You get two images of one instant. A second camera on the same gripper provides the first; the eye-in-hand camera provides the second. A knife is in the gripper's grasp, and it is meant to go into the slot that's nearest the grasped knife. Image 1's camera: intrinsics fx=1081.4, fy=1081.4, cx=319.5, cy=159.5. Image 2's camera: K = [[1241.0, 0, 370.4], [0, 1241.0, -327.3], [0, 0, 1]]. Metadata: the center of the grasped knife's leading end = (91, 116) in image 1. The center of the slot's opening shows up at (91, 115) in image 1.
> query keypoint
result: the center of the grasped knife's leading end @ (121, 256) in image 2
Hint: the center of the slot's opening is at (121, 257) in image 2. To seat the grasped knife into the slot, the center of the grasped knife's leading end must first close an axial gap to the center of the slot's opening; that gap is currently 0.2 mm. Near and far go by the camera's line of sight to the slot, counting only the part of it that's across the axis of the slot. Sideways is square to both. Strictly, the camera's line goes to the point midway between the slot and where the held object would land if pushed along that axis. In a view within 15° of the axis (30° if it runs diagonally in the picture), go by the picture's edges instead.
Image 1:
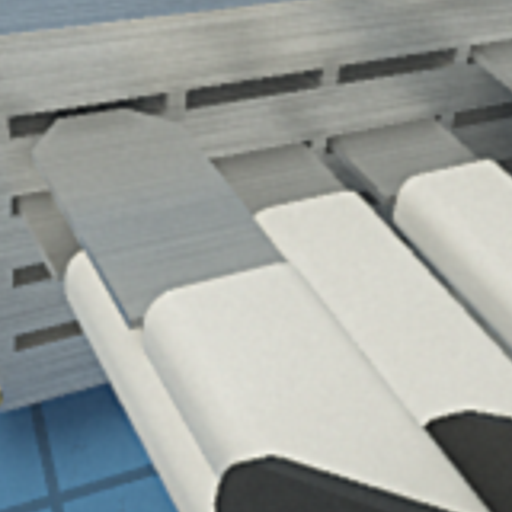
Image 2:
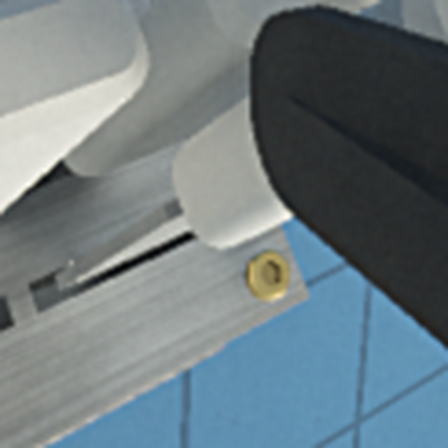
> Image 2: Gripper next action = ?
It's lined up and straight, so slide it straight in.

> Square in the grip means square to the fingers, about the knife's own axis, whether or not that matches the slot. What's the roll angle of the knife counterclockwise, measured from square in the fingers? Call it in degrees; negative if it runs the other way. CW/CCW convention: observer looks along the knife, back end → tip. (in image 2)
9
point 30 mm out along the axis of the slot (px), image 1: (162, 219)
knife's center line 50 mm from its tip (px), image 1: (221, 308)
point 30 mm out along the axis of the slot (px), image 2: (199, 209)
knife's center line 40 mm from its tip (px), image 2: (230, 188)
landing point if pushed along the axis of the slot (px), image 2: (121, 256)
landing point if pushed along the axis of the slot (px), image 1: (91, 115)
